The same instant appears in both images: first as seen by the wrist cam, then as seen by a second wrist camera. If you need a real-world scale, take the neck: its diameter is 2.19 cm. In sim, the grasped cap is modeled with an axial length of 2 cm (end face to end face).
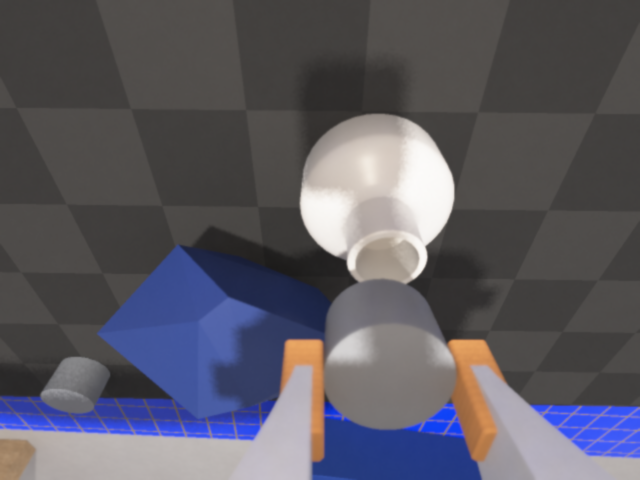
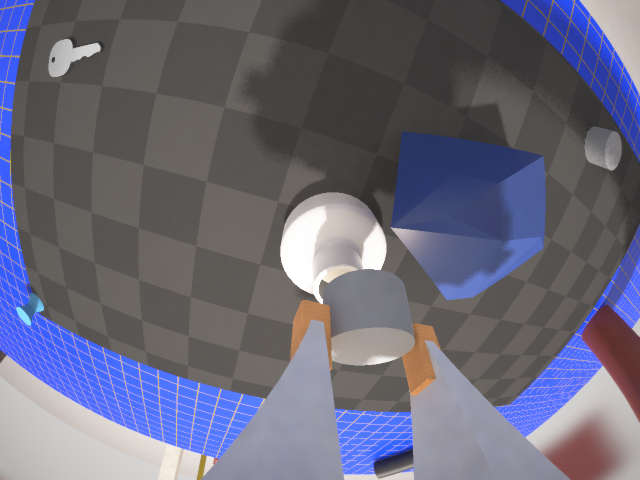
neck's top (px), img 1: (387, 262)
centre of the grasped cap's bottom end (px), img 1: (378, 325)
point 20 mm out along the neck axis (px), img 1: (398, 320)
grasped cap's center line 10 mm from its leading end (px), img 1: (383, 350)
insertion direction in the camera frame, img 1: [0.01, -0.63, 0.78]
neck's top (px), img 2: (341, 288)
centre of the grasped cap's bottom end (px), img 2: (364, 295)
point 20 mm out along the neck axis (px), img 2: (348, 323)
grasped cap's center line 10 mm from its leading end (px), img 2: (366, 320)
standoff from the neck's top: 14.7 mm
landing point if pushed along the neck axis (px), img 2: (357, 271)
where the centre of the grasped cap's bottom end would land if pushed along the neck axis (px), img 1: (373, 285)

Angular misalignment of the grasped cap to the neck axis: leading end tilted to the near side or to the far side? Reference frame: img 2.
near side

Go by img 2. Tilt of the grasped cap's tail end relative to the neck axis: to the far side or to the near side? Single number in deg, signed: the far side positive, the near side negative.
16

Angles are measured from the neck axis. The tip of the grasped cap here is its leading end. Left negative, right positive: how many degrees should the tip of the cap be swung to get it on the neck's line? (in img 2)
-8°

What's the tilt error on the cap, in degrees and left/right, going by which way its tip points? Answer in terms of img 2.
8° right

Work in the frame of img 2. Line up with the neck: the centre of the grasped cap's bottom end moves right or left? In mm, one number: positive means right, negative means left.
-7.5

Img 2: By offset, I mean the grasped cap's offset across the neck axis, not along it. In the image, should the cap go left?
Yes

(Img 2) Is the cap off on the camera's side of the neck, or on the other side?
the camera's side

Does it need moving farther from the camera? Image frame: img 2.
Yes.

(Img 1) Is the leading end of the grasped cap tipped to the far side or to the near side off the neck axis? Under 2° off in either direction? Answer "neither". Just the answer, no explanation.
far side

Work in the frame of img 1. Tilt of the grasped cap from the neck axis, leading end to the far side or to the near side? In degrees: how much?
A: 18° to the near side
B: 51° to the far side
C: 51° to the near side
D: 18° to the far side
D
